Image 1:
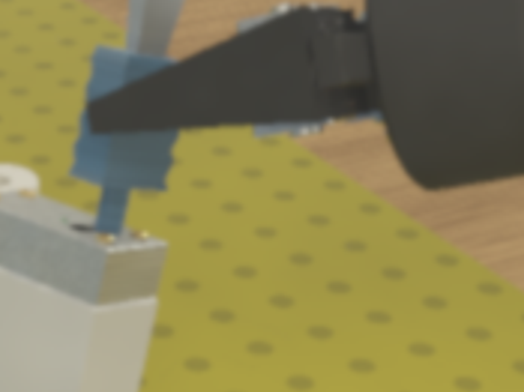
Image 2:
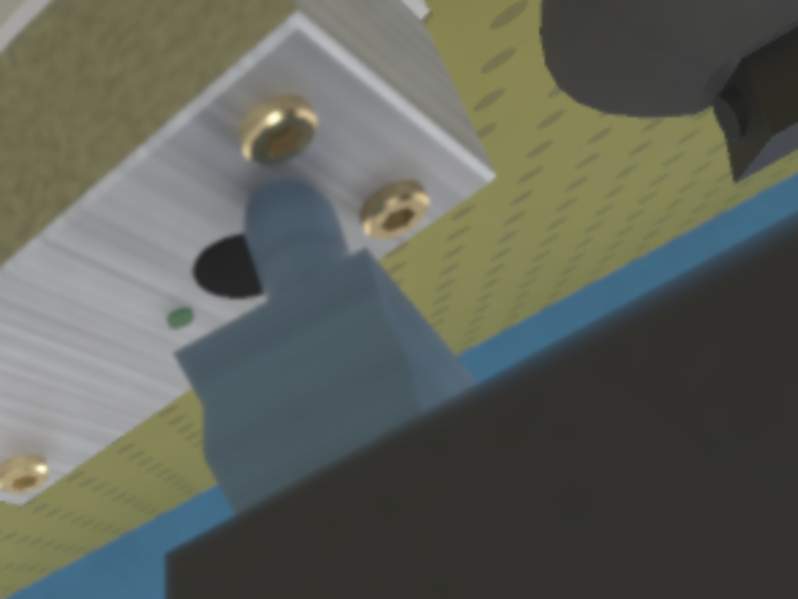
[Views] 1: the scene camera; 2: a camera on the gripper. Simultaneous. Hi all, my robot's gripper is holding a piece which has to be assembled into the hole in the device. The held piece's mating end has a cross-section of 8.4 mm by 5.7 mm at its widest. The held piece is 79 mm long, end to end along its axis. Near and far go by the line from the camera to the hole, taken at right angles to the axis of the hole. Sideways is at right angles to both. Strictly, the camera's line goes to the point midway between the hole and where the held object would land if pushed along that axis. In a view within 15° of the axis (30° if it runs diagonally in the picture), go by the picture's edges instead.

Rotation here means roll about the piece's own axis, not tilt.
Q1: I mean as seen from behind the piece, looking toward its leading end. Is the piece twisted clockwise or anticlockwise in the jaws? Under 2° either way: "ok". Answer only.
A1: Clockwise

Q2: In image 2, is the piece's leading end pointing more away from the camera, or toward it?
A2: Away
